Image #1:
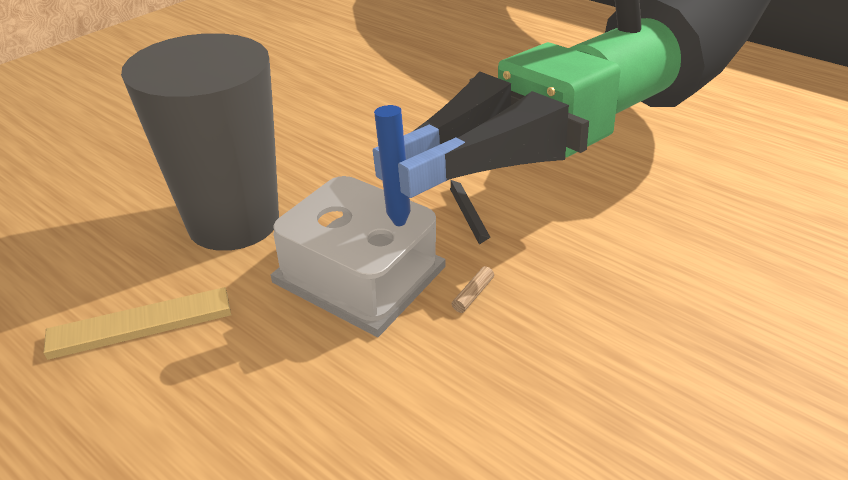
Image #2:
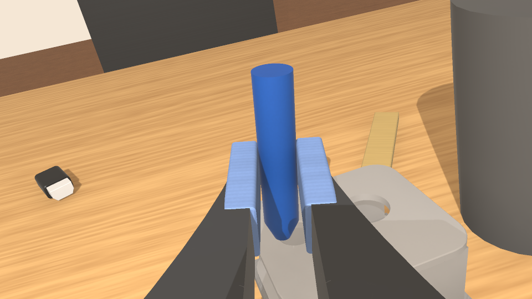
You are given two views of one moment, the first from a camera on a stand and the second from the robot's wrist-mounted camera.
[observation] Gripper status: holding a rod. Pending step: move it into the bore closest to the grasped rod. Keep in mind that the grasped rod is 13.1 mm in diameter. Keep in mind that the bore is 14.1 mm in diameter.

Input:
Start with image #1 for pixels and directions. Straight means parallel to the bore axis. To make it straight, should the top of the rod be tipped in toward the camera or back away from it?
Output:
It should be tipped 4.3 degrees in toward the camera.
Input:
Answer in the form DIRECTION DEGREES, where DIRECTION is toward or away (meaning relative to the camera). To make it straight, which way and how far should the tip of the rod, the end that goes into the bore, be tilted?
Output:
away 4.3
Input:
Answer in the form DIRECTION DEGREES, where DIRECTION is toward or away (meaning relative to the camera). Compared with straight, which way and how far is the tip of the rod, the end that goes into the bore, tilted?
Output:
toward 4.3
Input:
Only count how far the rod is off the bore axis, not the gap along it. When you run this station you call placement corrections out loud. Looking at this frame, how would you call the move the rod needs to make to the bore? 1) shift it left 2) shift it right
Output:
1
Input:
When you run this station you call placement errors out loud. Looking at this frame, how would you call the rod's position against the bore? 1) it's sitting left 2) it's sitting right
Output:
2
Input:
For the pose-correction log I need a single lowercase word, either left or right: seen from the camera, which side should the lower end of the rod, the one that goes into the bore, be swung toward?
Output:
left
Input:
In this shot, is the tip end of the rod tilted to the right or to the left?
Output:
It's tilted to the right.
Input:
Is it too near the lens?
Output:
No
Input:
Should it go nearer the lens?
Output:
Yes
